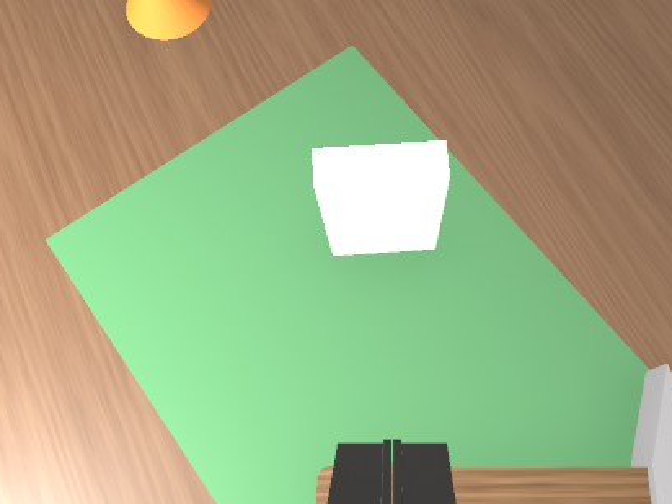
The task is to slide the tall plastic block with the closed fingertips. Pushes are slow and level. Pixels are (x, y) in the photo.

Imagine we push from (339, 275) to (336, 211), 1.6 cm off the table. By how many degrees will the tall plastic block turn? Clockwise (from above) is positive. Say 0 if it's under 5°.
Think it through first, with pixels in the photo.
In the photo, it goes mostly up.
The center of mass is at (382, 205). Projected to the push's height, it's at (383, 229).
The push's line passes left of the center of mass.
Pushing up, left of the center of mass, turns it clockwise.
Answer: 41
